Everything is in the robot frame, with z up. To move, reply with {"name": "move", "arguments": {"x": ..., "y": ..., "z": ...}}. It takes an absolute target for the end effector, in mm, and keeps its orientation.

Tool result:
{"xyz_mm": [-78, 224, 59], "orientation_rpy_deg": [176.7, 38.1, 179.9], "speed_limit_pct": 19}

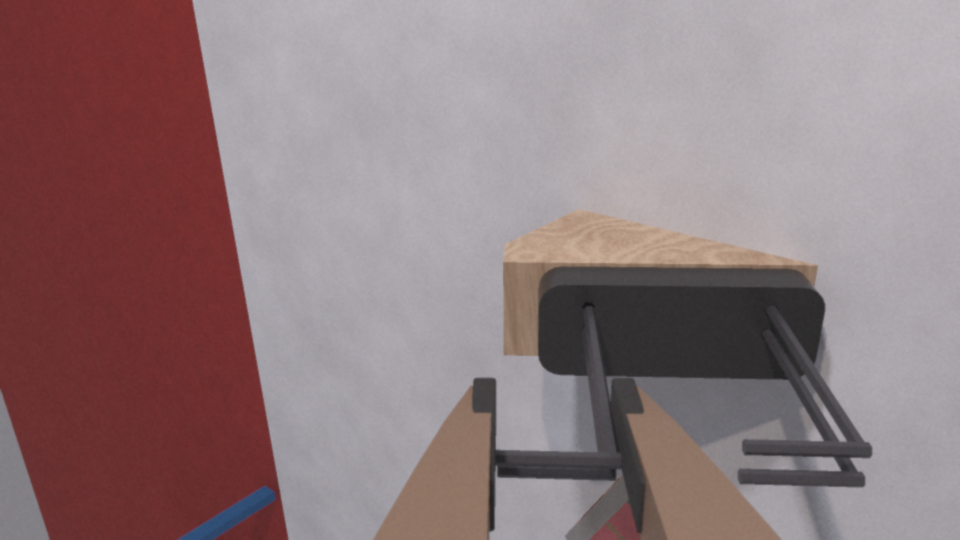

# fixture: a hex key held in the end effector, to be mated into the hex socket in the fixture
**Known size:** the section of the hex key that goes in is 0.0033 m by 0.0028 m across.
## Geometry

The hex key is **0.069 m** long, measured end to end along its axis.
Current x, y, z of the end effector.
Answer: [-78, 224, 59]

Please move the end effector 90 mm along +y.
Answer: {"name": "move", "arguments": {"x": -78, "y": 314, "z": 59}}
